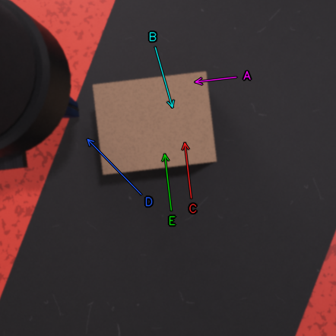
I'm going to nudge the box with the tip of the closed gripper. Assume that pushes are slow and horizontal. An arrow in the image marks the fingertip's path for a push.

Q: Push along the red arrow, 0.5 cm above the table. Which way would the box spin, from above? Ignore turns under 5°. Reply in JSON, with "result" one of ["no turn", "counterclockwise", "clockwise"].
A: {"result": "counterclockwise"}
